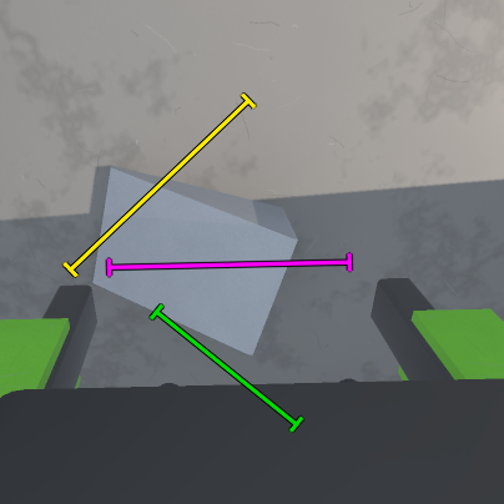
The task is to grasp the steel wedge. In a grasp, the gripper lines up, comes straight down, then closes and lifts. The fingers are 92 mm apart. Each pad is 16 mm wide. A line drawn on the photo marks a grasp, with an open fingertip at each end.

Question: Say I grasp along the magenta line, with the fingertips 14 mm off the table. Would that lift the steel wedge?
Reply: No.
